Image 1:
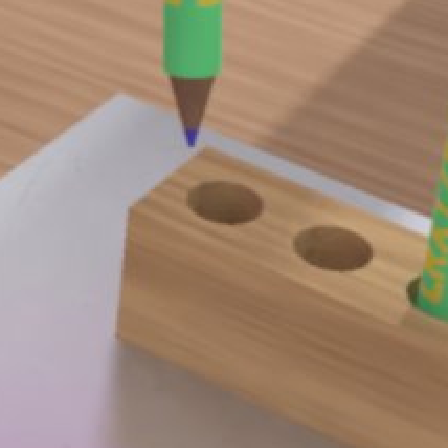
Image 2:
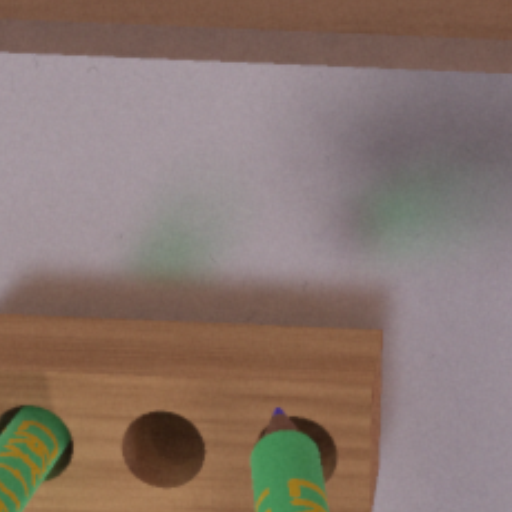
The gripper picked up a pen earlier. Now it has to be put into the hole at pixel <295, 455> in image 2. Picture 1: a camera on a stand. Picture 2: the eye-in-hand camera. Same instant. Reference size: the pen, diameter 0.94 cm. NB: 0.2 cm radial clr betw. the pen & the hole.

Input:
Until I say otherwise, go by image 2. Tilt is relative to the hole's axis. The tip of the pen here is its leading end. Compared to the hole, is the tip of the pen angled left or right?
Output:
Left.

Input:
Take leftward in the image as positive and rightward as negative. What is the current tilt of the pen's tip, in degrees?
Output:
14°

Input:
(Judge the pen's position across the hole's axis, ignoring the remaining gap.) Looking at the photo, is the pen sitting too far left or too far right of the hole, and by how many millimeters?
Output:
Too far left, 4.6 mm

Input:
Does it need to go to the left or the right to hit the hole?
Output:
right

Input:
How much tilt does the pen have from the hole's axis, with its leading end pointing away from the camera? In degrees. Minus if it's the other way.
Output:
-6

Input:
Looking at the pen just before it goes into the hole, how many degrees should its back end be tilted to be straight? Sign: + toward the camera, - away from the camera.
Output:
+6°

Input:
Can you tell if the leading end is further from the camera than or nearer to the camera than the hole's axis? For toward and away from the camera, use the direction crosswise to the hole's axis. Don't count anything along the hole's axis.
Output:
Nearer

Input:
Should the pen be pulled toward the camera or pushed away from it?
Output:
pushed
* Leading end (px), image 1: (191,146)
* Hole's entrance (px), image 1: (225,202)
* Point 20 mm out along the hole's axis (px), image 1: (237,104)
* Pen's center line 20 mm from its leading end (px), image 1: (192,28)
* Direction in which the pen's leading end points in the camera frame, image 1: [0.02, 0.96, 0.27]
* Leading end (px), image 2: (278,410)
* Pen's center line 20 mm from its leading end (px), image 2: (288,488)
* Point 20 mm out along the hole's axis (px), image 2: (279,509)
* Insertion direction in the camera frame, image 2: [0.02, -0.33, 0.95]
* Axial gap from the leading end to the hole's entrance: 19.2 mm
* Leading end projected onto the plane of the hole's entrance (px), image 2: (294,364)
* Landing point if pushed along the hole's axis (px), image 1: (179,242)

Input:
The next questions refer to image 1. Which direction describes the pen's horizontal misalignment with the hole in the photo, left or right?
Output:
Left

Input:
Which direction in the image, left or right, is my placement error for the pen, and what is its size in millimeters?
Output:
Left, 6.8 mm
